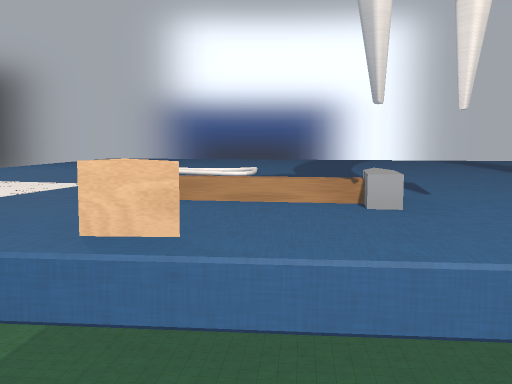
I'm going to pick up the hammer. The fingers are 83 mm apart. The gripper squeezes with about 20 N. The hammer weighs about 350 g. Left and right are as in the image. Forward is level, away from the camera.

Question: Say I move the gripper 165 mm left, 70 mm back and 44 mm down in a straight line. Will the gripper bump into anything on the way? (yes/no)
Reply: yes
